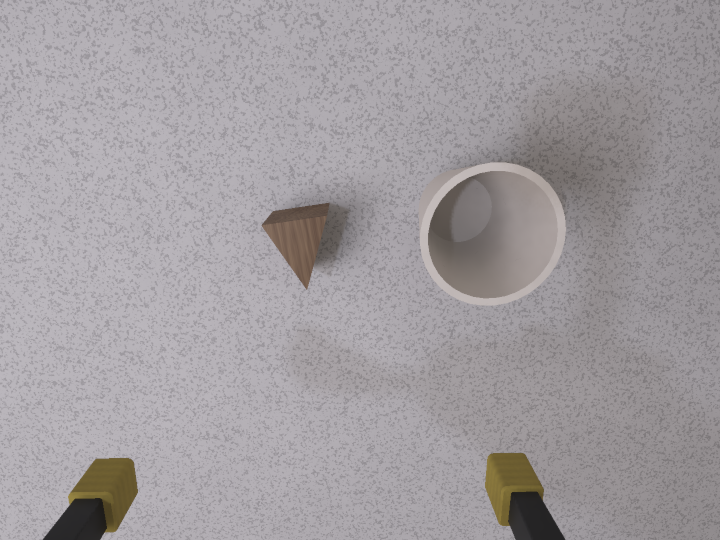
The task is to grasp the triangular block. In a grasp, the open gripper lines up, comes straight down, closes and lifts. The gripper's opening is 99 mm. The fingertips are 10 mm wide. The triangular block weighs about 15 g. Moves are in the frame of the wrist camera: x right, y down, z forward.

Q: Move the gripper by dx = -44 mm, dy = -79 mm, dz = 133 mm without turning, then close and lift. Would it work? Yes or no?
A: Yes

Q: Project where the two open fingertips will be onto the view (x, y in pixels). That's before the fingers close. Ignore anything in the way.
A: (162, 230) and (344, 230)
